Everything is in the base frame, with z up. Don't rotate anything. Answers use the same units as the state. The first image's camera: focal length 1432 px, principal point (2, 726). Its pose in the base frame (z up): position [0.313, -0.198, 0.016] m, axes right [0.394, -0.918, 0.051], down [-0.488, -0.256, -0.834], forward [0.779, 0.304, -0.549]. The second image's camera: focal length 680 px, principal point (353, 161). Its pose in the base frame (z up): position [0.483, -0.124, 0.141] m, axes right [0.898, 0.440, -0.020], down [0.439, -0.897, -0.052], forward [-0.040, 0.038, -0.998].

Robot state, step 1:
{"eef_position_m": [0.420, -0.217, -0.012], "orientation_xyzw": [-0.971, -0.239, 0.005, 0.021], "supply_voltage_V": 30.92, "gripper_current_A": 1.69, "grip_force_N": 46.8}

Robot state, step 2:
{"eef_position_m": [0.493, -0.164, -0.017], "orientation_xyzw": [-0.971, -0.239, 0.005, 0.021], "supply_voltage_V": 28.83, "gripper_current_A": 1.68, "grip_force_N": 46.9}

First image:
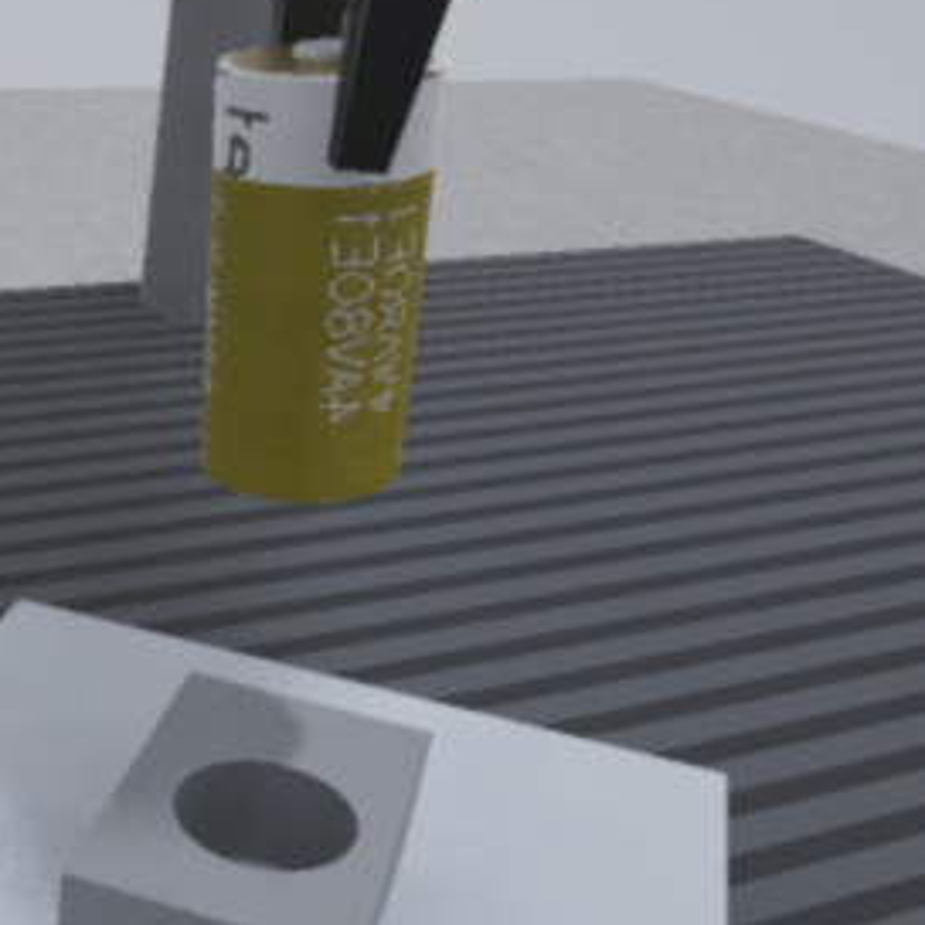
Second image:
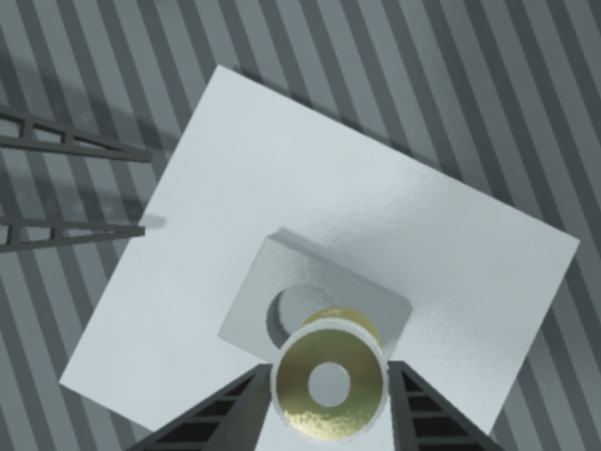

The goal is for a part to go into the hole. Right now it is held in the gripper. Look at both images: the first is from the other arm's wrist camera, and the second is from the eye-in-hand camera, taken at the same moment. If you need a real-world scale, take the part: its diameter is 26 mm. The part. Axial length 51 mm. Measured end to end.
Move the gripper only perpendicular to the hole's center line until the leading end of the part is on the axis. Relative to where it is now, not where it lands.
[-0.013, -0.006, 0.000]

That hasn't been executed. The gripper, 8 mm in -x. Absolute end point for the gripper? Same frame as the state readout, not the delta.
[0.485, -0.164, -0.017]

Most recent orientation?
[-0.971, -0.239, 0.005, 0.021]
